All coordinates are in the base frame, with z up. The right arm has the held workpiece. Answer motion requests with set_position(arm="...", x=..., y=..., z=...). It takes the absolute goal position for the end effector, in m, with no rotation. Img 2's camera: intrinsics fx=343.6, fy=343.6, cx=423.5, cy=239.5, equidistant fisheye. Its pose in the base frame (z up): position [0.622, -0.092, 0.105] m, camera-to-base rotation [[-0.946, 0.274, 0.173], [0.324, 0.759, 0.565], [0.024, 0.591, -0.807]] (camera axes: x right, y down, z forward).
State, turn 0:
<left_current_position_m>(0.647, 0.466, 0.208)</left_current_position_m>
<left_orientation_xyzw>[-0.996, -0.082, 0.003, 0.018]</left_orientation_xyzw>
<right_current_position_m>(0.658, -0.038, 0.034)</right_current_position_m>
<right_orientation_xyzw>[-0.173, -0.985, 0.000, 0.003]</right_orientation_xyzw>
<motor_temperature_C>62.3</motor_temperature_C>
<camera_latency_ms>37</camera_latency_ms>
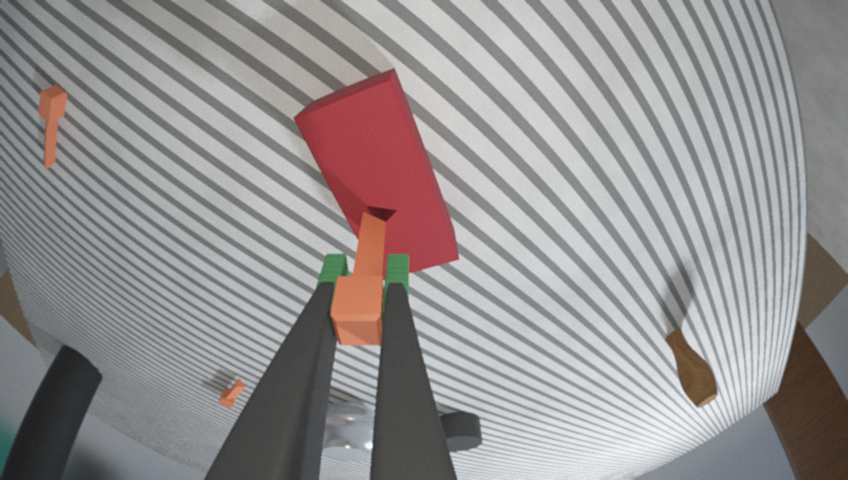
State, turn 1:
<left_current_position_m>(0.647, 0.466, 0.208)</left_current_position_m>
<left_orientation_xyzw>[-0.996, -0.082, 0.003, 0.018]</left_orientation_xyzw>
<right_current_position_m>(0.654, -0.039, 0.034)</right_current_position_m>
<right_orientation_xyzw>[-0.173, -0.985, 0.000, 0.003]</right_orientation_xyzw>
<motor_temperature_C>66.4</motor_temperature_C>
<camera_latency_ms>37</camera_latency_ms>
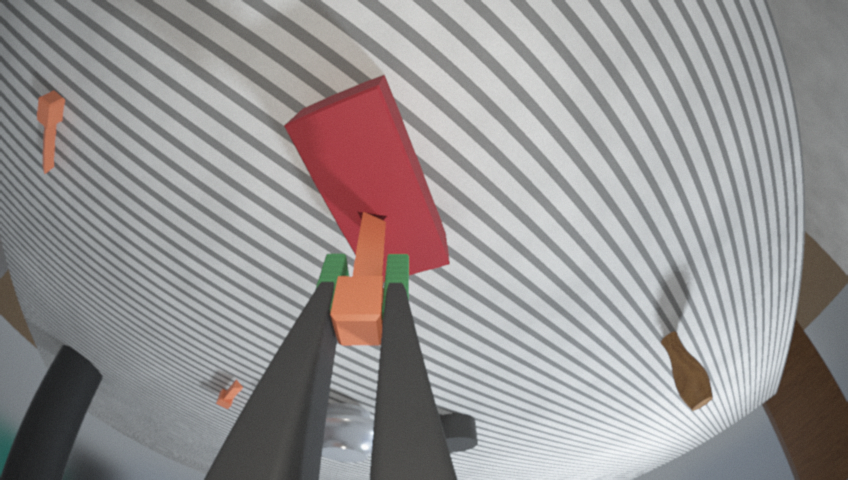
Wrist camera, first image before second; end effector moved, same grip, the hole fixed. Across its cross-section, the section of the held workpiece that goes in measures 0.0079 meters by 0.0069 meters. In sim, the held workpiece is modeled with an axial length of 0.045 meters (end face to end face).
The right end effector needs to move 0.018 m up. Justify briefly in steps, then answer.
Now at (0.654, -0.039, 0.034)
Move by (0.000, 0.000, 0.018)
x: 0.654 + 0.000 = 0.654
y: -0.039 + 0.000 = -0.039
z: 0.034 + 0.018 = 0.052
Final answer: set_position(arm="right", x=0.654, y=-0.039, z=0.052)
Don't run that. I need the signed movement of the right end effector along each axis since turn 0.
(-0.004, -0.001, 0.000)
